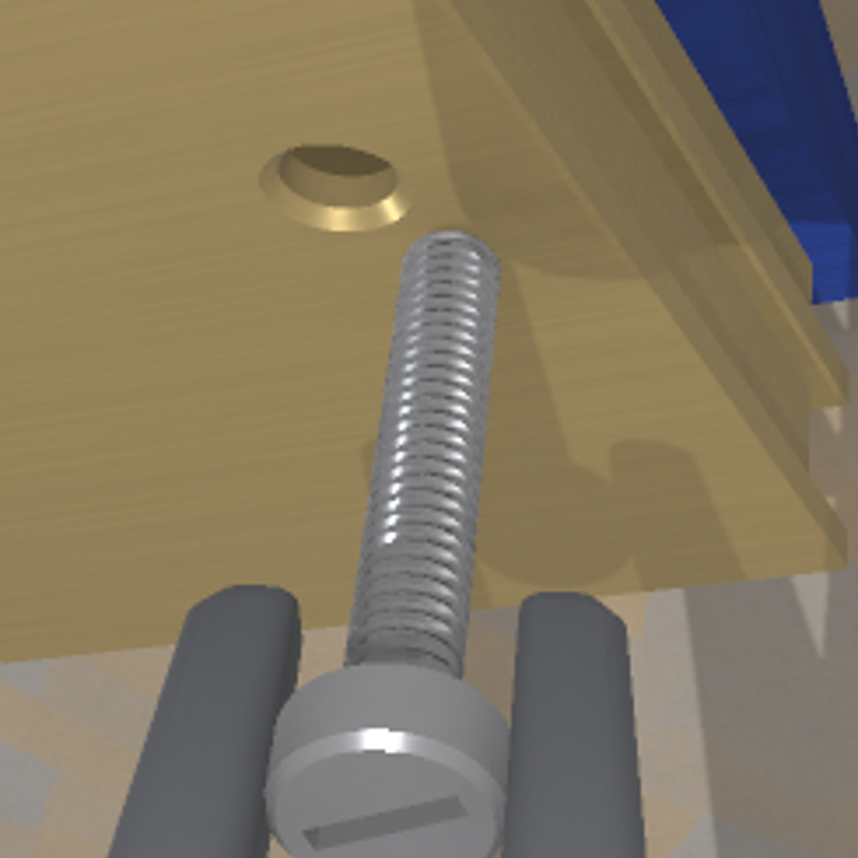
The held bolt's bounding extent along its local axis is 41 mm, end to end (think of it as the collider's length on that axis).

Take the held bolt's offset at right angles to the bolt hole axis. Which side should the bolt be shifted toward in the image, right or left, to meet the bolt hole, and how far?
Left, 7.4 mm

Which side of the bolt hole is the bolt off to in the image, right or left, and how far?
Right, 7.4 mm

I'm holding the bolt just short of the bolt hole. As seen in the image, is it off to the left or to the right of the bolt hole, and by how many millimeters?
To the right, 7.4 mm

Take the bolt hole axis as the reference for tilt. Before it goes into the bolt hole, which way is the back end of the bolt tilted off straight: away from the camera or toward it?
The back end is tilted 19° toward the camera.

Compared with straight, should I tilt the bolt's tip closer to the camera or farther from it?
Closer to the camera.

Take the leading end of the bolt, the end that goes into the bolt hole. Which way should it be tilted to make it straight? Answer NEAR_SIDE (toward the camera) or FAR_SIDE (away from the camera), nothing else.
NEAR_SIDE

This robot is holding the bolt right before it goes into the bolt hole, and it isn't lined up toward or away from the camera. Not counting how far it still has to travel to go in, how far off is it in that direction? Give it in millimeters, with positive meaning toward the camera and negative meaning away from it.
-1.9 mm
